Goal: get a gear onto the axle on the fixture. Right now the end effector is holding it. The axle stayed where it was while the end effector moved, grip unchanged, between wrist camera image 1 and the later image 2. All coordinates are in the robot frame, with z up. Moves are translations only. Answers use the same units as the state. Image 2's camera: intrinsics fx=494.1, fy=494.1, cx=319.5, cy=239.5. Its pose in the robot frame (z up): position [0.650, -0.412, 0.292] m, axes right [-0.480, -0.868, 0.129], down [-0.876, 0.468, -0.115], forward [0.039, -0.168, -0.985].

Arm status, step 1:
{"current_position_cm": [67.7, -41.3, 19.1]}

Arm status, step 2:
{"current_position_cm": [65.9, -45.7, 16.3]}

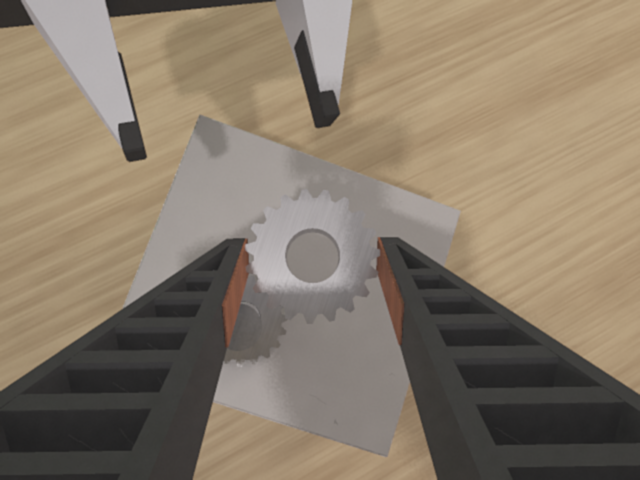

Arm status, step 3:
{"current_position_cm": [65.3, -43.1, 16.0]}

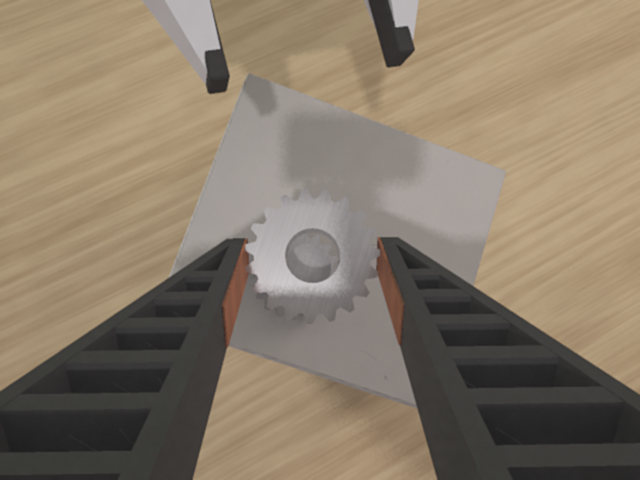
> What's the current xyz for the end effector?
[65.3, -43.1, 16.0]
